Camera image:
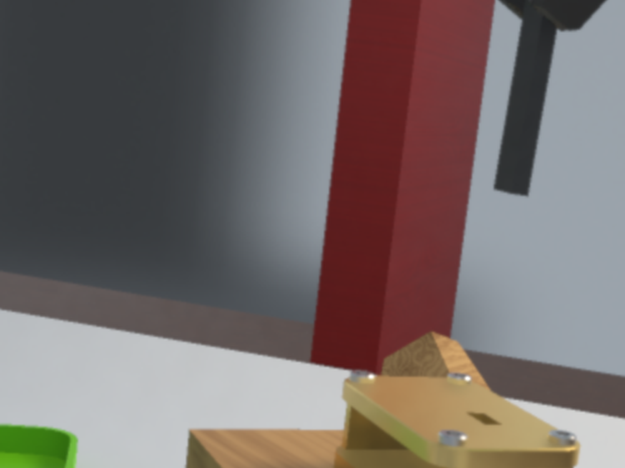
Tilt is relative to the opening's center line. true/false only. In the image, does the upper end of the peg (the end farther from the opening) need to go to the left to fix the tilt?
true
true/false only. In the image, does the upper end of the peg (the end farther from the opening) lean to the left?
false
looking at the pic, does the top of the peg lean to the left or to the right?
right
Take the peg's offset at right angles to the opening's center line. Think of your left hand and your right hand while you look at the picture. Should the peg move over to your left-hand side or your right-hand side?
It should move over to the right-hand side.
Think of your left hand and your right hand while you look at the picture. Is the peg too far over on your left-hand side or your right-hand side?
It's too far over on the left-hand side.
